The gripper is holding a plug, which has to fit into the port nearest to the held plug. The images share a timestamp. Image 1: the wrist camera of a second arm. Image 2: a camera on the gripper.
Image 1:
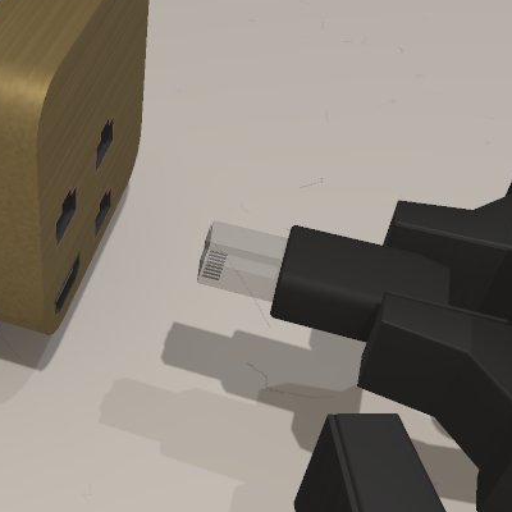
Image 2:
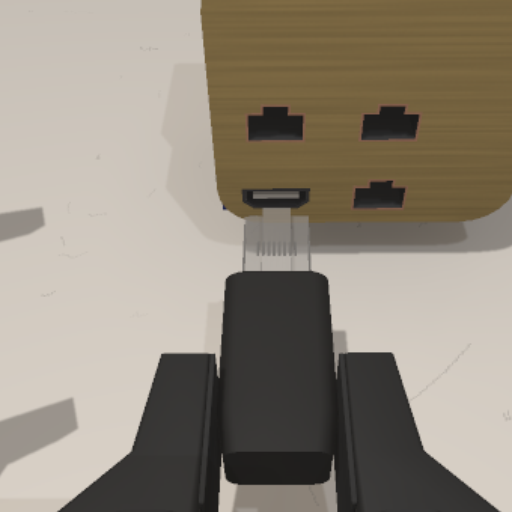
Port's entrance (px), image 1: (66, 216)
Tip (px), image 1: (205, 251)
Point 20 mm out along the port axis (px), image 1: (158, 239)
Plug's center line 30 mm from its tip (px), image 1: (359, 289)
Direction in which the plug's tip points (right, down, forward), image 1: [-0.94, -0.23, 0.27]
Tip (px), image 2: (276, 227)
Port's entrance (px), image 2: (275, 127)
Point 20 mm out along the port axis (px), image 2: (275, 191)
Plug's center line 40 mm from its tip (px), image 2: (277, 436)
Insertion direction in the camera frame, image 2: [0.00, -0.70, 0.72]
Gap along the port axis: 29.6 mm
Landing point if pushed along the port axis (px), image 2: (275, 128)
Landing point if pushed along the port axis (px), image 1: (66, 216)

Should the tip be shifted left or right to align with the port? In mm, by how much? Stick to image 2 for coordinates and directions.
Left, 0.1 mm

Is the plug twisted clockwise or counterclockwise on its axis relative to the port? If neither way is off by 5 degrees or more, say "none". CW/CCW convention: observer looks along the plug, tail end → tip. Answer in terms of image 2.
none

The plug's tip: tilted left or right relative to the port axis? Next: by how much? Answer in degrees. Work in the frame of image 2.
Right, 0.1 degrees
